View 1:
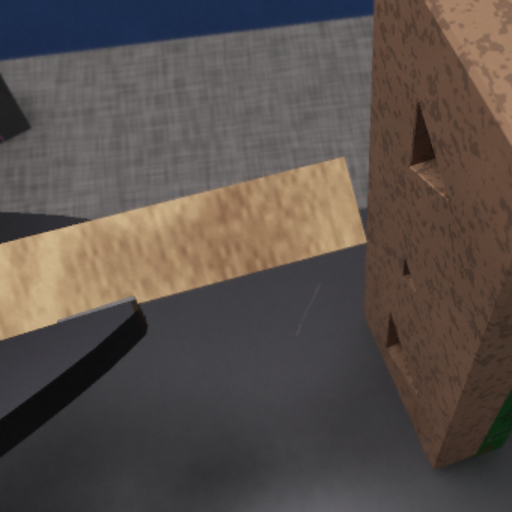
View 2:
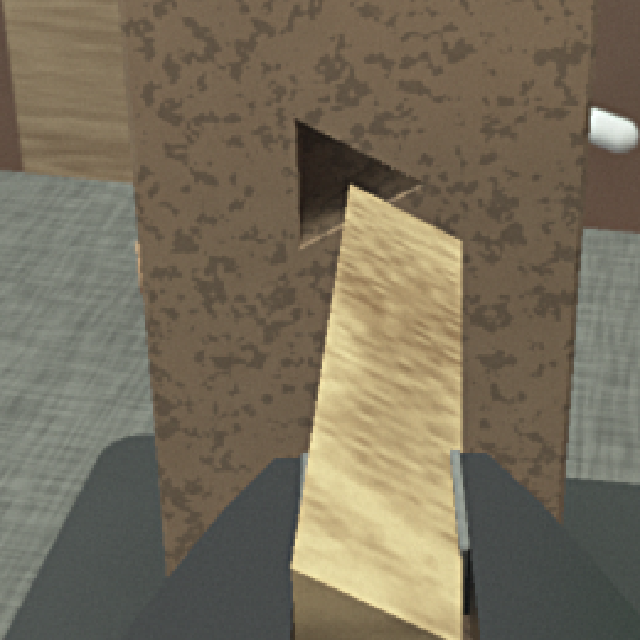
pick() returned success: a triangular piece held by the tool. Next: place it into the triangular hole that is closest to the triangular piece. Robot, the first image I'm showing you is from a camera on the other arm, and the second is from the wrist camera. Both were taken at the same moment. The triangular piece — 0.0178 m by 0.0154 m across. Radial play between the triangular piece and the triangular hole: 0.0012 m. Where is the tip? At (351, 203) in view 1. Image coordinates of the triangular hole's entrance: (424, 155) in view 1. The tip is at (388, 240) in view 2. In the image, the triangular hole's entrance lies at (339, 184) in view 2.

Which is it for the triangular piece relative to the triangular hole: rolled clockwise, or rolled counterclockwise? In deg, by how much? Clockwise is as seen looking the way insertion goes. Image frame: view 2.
counterclockwise, 1°
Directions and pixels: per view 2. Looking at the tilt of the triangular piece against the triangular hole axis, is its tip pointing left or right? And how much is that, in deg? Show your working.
Tip at (388, 240)
50 mm back along its center line: (366, 470)
If it were straight, that would be at (397, 472)
The difference has a component of 30.3 px left
At about 9.18 px/mm, that's 30.3 / 9.18 = 3.3 mm
Its rear end leans asin(3.3 / 50) = 4° that way, so its tip points right
So: right, 4°
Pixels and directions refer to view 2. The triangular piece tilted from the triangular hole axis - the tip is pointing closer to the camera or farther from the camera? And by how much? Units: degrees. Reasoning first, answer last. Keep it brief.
If it were straight, the triangular piece would be seen about 30° from end-on
It's seen about 30° from end-on
Its rear end leans 30 - 30 = 0°
So: 0°
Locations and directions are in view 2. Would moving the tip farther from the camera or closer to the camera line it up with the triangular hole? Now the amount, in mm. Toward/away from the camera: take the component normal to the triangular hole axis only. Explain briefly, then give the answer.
View 2: tip at (388, 240), triangular hole at (339, 184)
View 1: tip at (351, 203), triangular hole at (424, 155)
Let g be the gap along the axis, d the offset away from view 2's camera, and s the offset to the right in view 2
s ≈ 7.1 mm
In view 2 it looks 7.6 mm out along the axis: 0.47 g + 0.88 d - 0.03 s = 7.6
In view 1 it looks 17.1 mm out along the axis: 0.95 g + 0.26 d - 0.19 s = 17.1
Solving: g = 19.9 mm, d = -1.7 mm
So: farther, 1.7 mm
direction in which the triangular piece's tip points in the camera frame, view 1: [0.96, -0.27, 0.11]
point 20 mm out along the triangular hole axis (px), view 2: (338, 251)
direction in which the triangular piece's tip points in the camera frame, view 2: [0.06, -0.43, 0.90]
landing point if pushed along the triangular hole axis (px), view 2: (385, 174)
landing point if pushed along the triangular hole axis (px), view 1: (438, 175)
